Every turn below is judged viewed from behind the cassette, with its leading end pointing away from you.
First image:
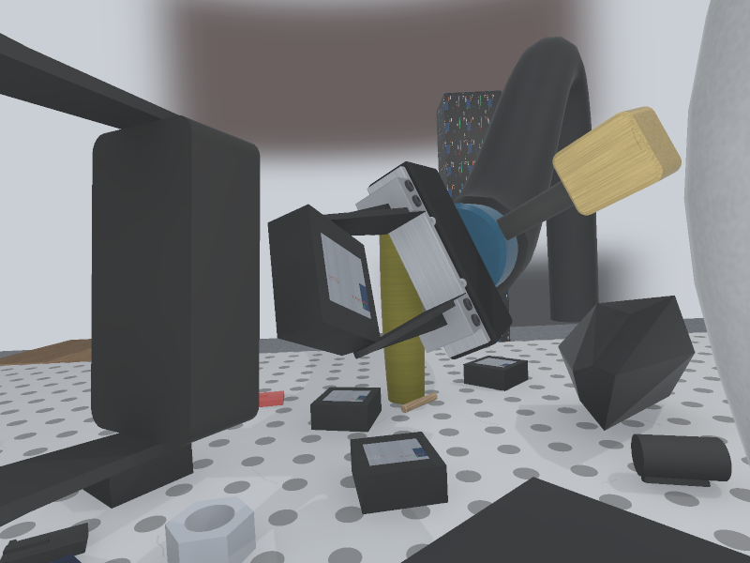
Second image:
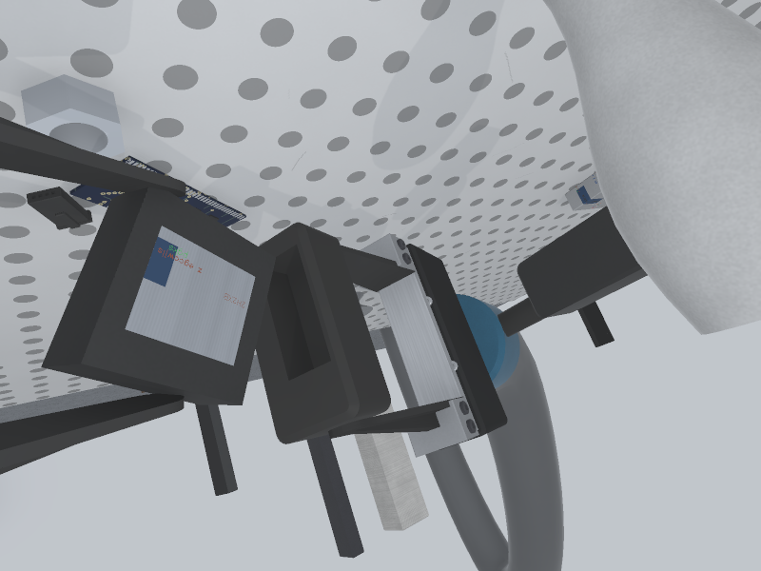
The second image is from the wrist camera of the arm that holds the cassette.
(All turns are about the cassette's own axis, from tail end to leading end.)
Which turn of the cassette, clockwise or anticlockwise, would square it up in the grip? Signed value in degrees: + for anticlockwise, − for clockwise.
-8

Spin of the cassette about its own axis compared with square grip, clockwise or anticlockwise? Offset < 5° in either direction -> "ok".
Anticlockwise

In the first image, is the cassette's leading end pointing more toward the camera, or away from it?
Toward
